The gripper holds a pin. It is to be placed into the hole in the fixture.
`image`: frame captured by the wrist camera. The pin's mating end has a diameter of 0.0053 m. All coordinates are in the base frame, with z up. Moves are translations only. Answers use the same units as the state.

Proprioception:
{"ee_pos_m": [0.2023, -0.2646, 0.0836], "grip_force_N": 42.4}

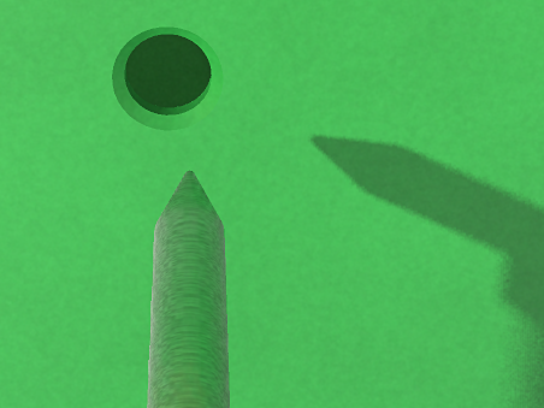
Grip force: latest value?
42.4 N

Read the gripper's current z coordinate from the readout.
0.0836

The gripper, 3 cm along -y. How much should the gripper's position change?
[0.0000, -0.0300, 0.0000]
